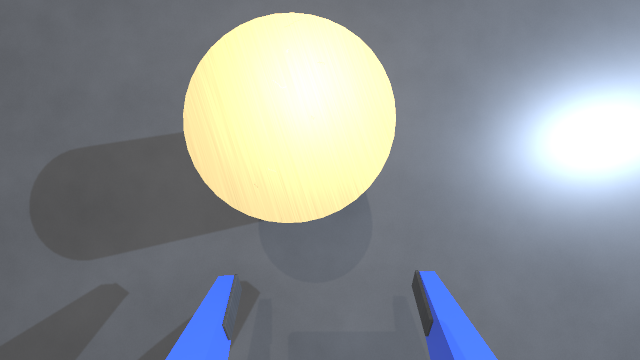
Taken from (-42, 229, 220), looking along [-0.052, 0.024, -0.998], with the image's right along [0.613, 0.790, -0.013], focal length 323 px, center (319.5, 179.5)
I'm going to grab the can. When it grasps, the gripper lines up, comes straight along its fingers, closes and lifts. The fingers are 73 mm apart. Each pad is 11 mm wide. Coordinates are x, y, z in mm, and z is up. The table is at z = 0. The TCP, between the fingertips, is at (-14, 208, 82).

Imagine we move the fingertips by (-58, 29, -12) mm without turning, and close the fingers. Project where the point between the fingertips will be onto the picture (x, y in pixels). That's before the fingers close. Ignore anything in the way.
(298, 136)

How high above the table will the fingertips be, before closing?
70 mm

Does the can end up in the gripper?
Yes.
